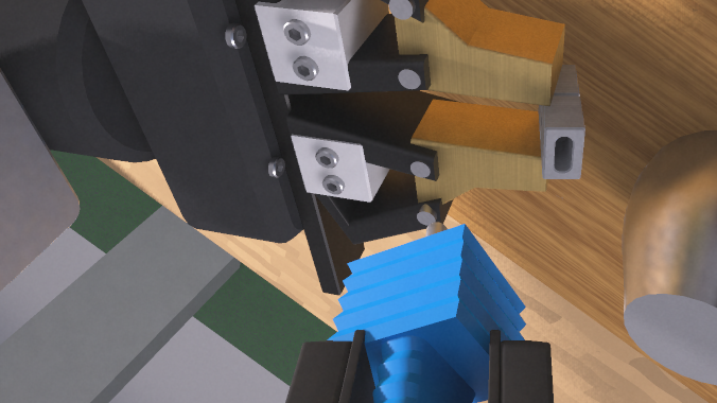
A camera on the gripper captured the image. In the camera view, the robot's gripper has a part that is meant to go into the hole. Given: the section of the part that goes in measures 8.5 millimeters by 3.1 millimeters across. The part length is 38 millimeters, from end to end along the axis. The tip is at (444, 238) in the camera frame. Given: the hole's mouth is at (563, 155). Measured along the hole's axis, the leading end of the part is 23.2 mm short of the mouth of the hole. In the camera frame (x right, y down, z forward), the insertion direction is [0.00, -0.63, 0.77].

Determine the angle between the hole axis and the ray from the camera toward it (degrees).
40°
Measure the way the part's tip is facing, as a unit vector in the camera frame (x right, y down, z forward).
[0.00, -0.63, 0.77]
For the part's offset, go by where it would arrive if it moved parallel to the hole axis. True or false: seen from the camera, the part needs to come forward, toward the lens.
False
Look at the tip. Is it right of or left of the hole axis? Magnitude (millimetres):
Left, 21 mm
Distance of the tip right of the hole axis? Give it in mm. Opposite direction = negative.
-21
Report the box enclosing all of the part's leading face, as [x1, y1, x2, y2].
[428, 222, 460, 253]
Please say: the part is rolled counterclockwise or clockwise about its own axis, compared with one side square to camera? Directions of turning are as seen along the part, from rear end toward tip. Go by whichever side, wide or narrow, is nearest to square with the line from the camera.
Counterclockwise
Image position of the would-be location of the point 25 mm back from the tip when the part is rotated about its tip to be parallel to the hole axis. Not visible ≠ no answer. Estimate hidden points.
(429, 377)
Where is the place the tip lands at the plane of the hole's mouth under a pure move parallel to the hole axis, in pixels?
(454, 149)
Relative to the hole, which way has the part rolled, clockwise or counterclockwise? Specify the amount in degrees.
Counterclockwise, 25°
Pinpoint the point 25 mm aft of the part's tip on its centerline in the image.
(429, 377)
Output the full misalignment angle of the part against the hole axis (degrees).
0°
